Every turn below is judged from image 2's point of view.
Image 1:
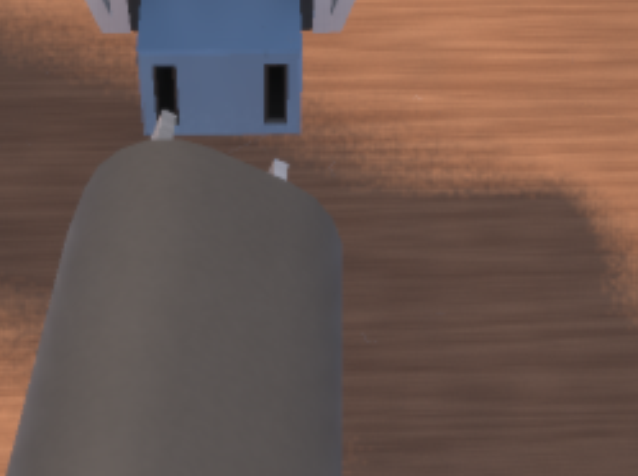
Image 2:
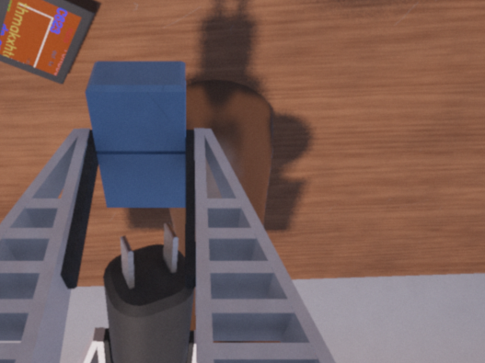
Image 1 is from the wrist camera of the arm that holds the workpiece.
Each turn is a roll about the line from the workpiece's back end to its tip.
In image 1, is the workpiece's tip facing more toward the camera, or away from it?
Away
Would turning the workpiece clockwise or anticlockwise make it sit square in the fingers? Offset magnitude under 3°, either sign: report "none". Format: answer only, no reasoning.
Clockwise
